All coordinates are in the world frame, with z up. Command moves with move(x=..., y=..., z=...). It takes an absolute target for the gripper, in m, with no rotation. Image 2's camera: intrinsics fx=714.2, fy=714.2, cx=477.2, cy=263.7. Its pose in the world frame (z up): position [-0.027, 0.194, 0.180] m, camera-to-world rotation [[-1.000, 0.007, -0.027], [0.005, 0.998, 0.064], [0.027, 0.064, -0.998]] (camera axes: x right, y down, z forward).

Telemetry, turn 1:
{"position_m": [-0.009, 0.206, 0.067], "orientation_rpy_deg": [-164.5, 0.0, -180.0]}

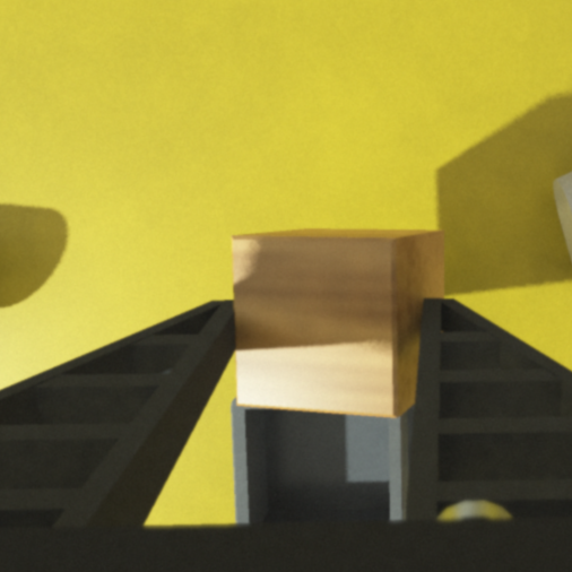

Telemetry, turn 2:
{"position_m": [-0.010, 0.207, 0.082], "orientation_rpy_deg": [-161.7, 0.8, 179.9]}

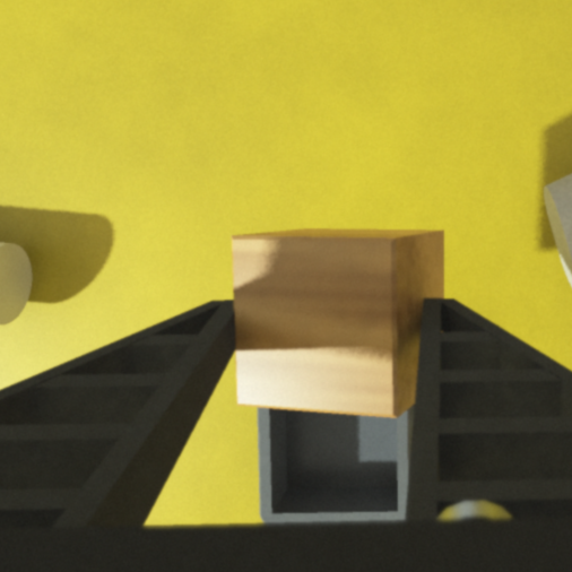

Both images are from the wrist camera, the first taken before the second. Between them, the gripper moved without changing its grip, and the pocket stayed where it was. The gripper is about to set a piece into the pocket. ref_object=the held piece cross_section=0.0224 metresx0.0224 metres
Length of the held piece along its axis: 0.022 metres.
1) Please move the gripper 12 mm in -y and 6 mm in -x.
move(x=-0.016, y=0.195, z=0.082)
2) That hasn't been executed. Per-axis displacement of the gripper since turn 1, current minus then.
[-0.001, 0.001, 0.015]
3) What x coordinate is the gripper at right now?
-0.010 m
